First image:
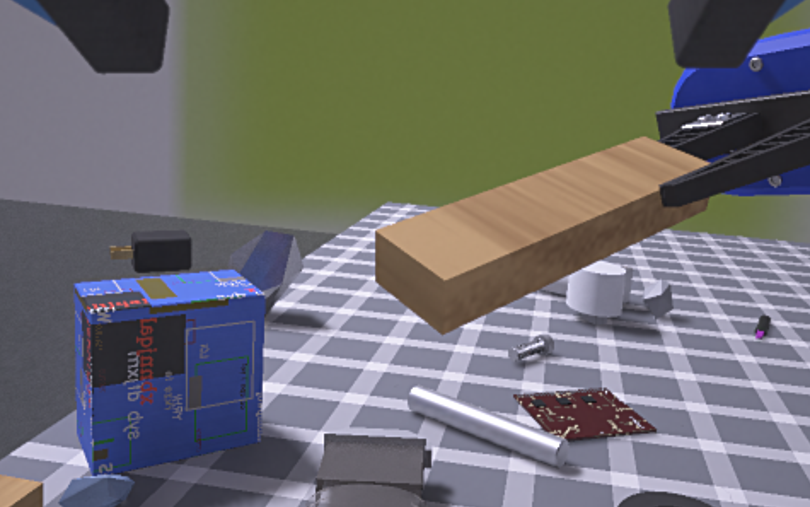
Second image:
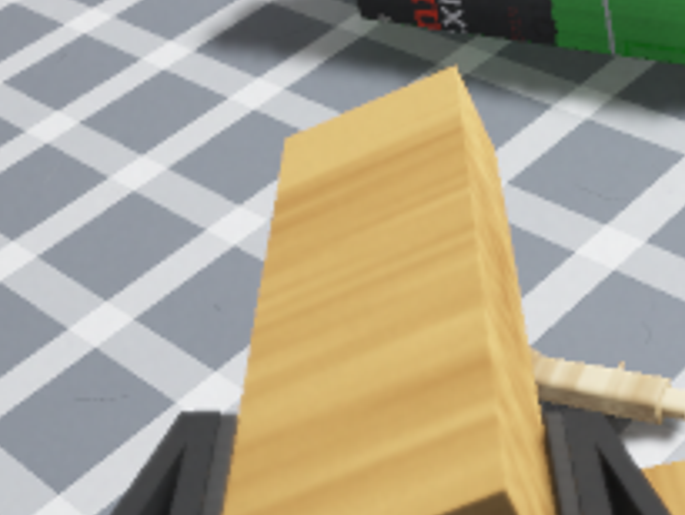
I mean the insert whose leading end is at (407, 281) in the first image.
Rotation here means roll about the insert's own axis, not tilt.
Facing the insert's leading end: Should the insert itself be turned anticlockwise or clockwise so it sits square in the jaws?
anticlockwise
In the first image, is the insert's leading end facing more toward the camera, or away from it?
toward
